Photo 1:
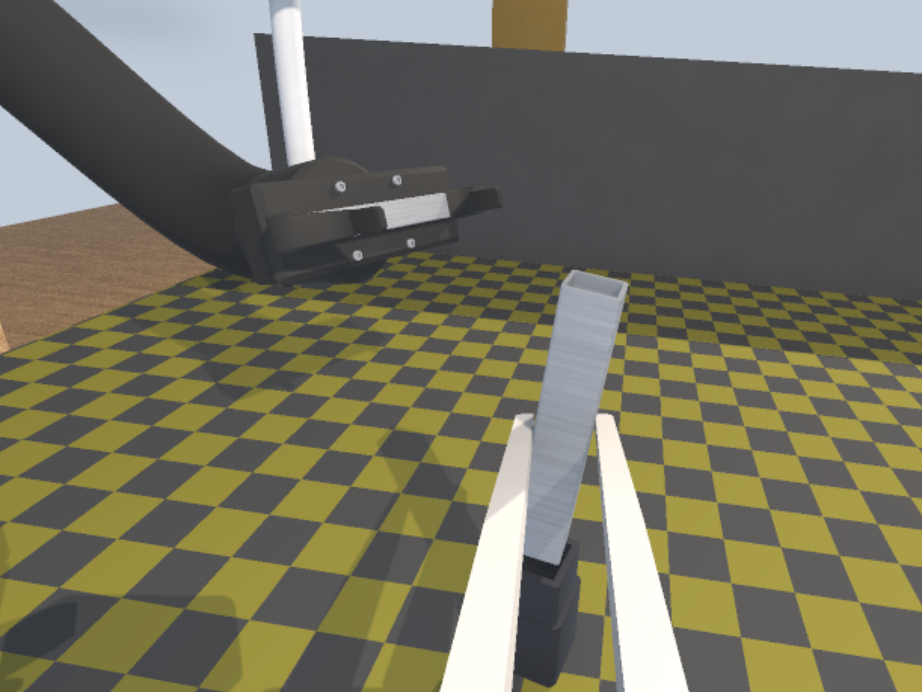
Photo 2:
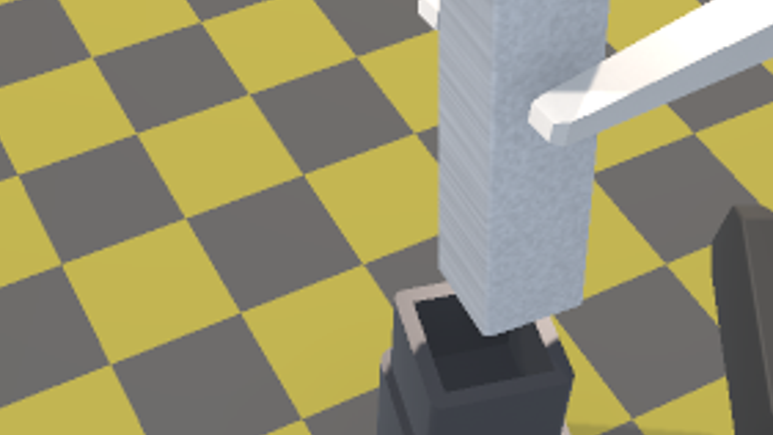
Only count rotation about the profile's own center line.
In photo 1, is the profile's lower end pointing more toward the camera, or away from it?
Away
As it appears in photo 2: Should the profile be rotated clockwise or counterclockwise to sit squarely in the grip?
Counterclockwise
